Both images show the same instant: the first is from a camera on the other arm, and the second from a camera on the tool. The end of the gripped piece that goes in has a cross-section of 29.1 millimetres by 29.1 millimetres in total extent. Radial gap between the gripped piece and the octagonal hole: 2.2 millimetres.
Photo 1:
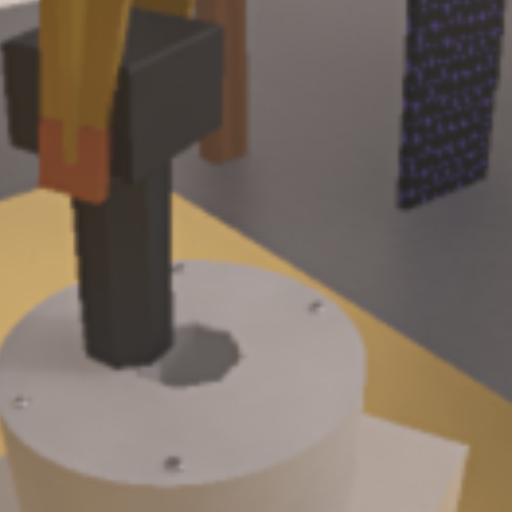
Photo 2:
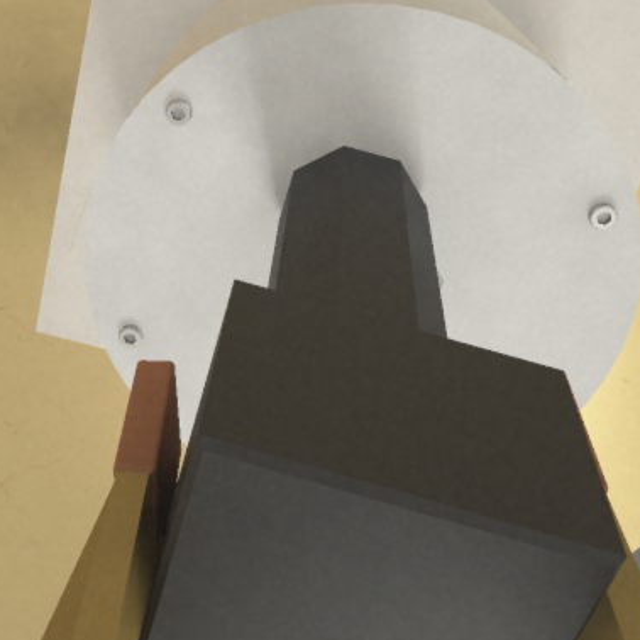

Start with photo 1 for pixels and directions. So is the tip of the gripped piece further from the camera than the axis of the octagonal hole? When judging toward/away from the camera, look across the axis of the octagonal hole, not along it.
yes

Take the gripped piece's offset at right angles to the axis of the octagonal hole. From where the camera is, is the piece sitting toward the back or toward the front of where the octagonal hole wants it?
back
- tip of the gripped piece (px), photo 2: (351, 213)
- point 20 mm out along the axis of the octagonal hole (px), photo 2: (361, 336)
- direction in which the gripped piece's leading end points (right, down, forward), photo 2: [0.15, -0.40, 0.90]
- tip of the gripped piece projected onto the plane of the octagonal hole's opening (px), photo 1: (128, 347)
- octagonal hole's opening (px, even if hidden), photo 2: (357, 289)

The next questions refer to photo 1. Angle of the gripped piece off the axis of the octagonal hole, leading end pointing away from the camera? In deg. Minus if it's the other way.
3

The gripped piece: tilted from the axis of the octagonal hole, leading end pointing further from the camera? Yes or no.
yes
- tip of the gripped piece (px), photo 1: (127, 340)

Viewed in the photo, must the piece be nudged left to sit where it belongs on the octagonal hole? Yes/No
No

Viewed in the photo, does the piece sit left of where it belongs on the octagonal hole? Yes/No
Yes
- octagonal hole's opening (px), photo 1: (186, 353)
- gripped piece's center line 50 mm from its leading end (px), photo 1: (120, 207)

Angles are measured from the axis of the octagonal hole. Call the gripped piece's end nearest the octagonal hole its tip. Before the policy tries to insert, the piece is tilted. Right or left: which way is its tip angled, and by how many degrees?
Left, 2 degrees

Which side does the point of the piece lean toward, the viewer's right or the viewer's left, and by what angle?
The viewer's left, 2°
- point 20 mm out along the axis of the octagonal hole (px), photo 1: (183, 301)
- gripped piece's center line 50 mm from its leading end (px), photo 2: (350, 350)
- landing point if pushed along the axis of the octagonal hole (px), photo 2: (351, 207)
